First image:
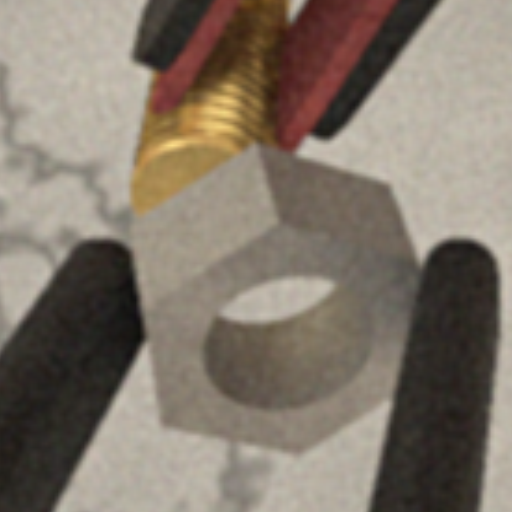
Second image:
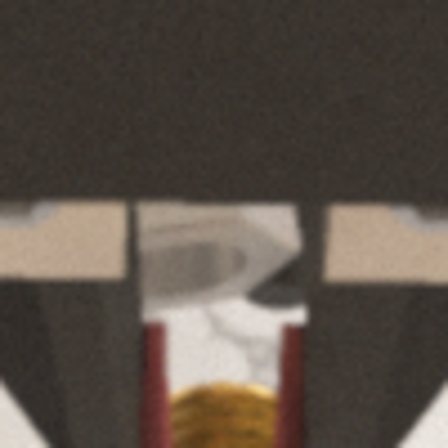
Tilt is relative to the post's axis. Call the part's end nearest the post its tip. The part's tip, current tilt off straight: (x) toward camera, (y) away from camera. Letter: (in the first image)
y
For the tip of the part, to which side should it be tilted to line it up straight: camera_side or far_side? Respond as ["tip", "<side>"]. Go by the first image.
["tip", "camera_side"]
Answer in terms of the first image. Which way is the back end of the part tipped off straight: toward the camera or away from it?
The back end is tipped toward the camera.
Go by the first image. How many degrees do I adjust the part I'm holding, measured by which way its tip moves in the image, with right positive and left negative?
11.7°
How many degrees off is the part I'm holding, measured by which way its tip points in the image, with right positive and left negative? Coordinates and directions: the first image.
-11.7°
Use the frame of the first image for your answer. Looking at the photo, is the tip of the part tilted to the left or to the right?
To the left.
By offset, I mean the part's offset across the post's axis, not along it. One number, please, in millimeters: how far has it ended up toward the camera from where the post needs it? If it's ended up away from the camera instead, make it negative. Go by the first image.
+3 mm
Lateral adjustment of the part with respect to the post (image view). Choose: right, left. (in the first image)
Left
